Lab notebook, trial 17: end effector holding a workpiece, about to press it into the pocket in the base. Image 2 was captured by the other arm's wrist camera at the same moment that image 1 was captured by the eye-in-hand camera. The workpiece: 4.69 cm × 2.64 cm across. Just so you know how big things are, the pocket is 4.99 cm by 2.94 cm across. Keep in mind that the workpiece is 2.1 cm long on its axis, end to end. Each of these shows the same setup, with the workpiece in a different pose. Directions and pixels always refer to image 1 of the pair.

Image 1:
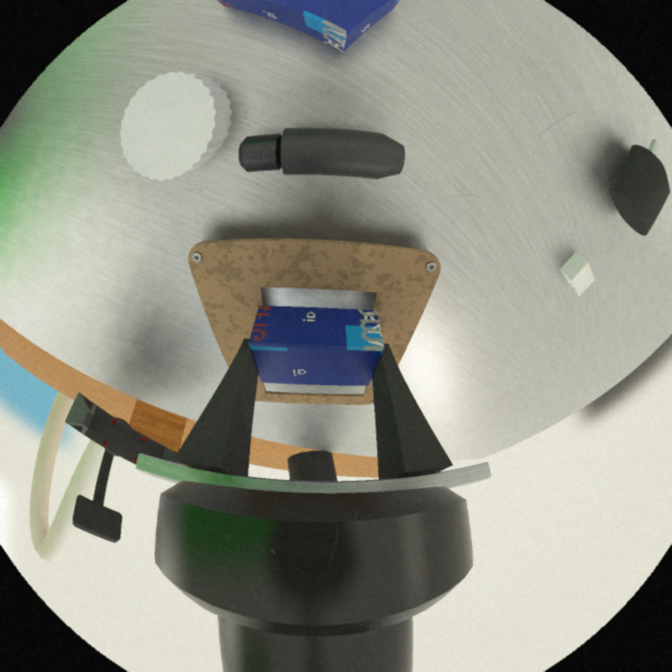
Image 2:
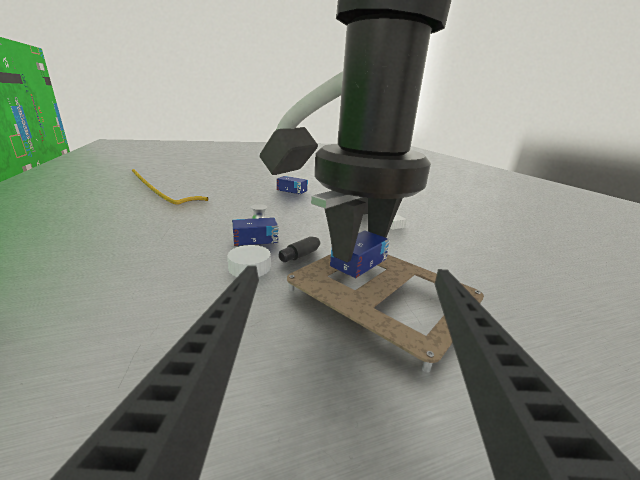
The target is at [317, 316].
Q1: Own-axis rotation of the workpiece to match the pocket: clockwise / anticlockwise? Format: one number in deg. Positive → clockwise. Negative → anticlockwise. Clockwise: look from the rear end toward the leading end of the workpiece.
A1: 0.0
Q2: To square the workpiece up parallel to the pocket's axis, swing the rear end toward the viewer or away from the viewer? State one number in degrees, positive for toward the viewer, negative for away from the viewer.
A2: 0.0
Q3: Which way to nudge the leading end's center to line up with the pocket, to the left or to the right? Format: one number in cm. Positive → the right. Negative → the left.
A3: 0.00
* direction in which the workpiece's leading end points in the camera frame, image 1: [-0.02, -0.75, 0.66]

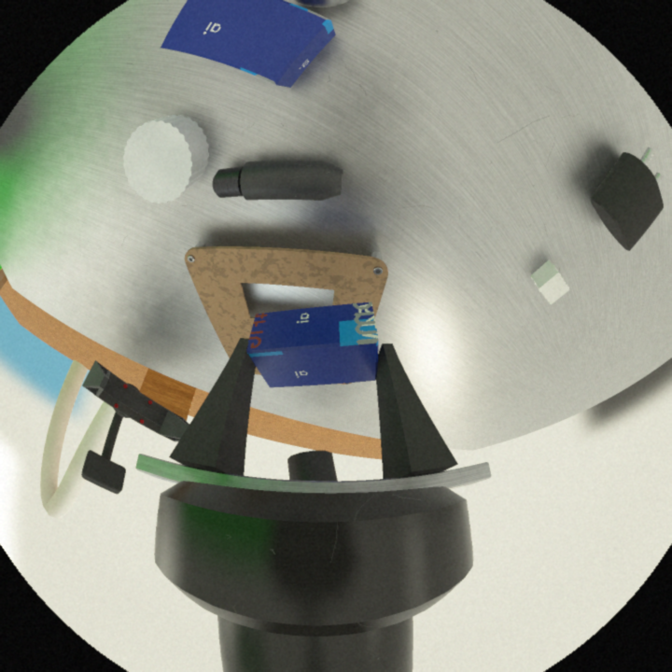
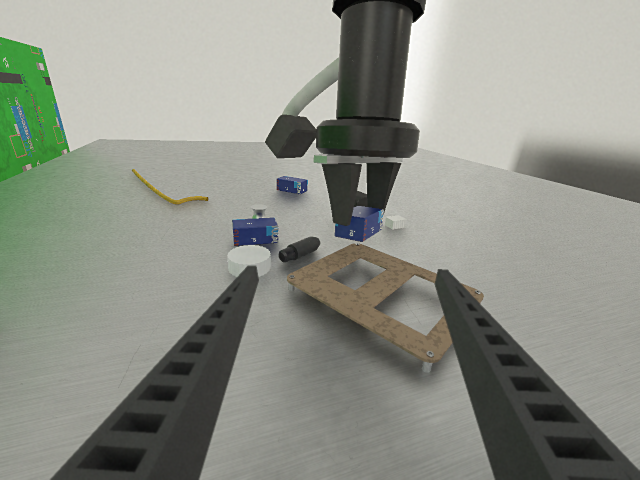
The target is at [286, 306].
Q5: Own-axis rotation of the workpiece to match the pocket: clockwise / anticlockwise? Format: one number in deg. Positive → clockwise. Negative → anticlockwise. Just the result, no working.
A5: 11.2
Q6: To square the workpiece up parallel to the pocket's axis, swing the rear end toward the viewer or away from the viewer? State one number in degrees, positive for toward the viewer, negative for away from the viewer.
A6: -6.2
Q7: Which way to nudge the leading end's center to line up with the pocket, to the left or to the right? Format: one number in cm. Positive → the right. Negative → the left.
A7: -1.66
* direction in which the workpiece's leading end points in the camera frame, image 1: [-0.02, -0.75, 0.66]

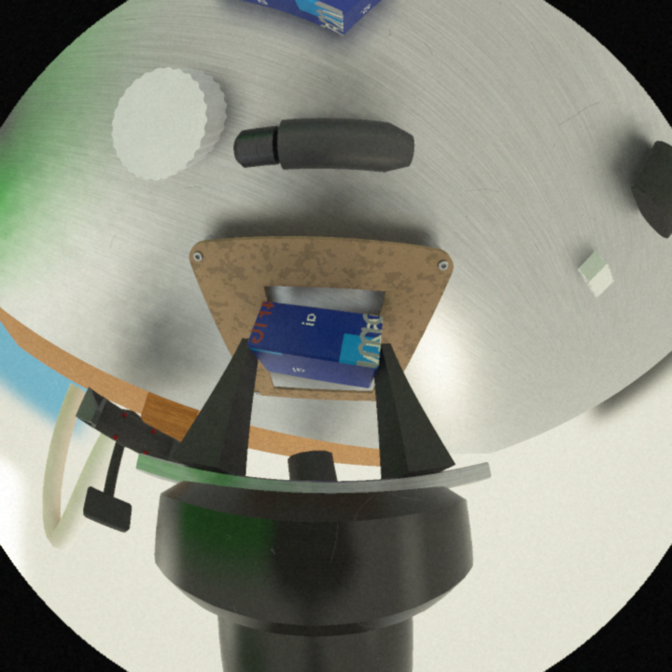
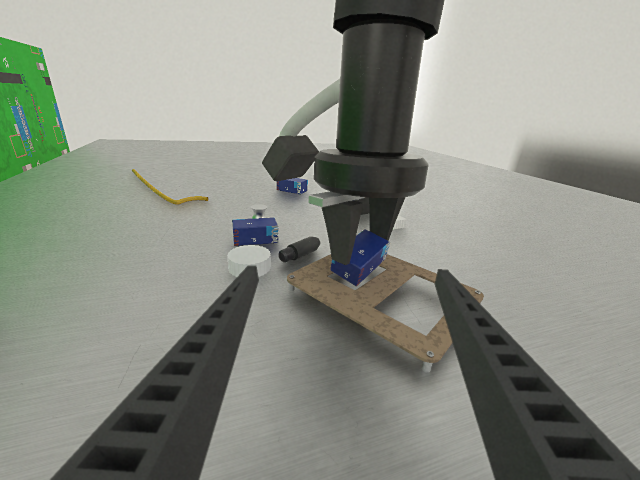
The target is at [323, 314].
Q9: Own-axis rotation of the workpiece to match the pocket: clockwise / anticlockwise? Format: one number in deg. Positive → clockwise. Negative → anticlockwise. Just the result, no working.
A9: 3.4
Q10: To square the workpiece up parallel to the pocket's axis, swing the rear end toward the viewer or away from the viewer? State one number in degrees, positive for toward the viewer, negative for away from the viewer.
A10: 11.2
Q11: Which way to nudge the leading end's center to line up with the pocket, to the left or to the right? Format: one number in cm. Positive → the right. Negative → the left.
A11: -0.01
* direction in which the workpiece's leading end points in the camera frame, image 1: [0.18, -0.87, 0.46]
